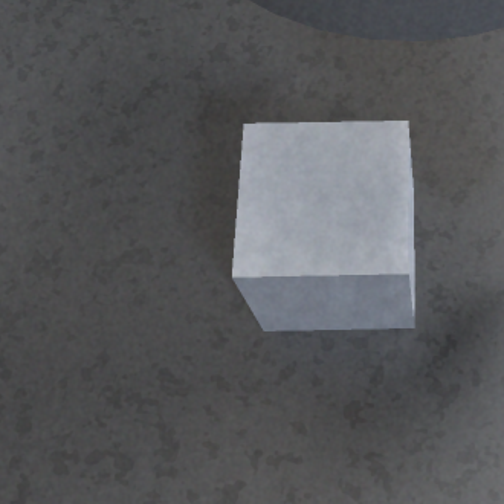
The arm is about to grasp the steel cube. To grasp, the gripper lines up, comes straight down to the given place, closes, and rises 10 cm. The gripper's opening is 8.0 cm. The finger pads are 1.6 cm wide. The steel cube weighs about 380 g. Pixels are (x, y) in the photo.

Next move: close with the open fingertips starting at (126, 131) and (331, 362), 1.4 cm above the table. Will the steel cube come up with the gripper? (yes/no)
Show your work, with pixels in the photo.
Way in: clear.
The fingers overlap it by 2.3 cm from their tips.
They meet a corner or a slope.
That's too steep for friction to hold.
Answer: no
